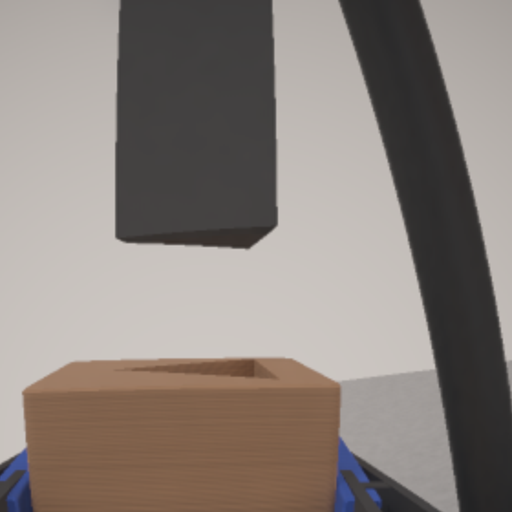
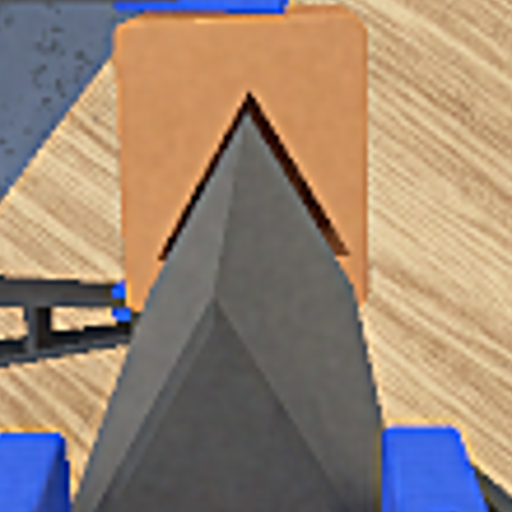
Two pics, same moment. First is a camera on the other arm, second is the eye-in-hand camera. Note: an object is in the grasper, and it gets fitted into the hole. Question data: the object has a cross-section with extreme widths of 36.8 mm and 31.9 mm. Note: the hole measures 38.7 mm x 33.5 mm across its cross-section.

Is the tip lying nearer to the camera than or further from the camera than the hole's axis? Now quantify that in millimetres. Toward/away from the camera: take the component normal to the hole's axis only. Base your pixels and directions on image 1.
0 mm
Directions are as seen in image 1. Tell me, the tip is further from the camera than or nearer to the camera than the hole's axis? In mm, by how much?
0 mm
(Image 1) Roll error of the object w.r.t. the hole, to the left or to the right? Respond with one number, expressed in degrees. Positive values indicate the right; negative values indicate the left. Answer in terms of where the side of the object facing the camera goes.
0
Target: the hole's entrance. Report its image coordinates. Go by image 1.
(214, 367)
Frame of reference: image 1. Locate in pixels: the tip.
(214, 241)
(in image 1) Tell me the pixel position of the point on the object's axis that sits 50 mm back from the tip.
(212, 35)
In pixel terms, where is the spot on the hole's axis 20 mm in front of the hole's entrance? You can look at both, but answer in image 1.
(214, 276)
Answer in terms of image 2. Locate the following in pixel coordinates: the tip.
(250, 229)
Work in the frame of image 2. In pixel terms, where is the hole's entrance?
(252, 202)
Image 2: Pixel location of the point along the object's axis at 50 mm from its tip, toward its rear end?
(243, 296)
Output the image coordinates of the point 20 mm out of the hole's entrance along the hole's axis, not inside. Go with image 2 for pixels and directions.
(250, 221)
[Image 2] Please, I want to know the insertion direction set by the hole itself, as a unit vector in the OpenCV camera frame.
[0.01, -0.34, 0.94]
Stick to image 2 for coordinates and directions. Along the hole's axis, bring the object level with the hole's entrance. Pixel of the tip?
(252, 202)
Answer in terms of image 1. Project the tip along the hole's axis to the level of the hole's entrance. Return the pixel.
(214, 367)
